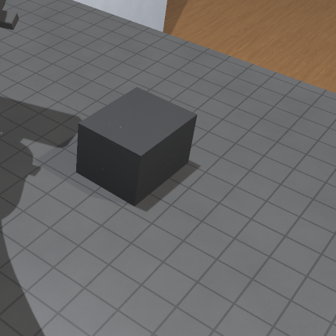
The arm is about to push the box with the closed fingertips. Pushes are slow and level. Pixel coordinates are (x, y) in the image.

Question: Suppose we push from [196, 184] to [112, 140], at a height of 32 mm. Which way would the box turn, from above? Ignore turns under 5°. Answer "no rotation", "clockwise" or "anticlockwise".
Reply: clockwise
